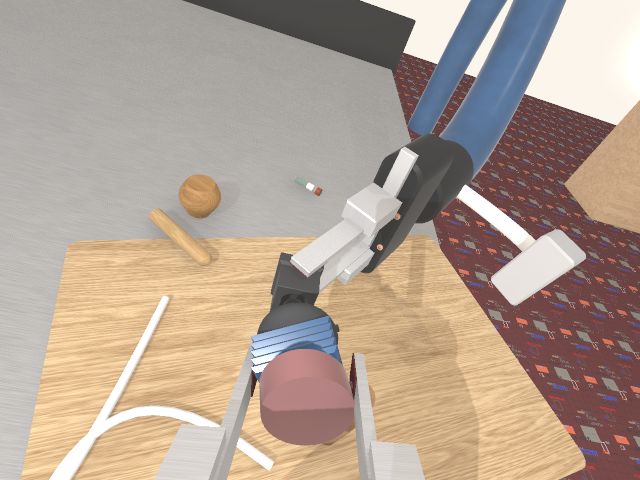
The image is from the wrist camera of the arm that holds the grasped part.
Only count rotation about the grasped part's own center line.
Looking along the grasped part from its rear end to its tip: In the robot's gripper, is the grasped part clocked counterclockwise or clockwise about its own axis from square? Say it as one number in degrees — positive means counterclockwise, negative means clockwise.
15.3
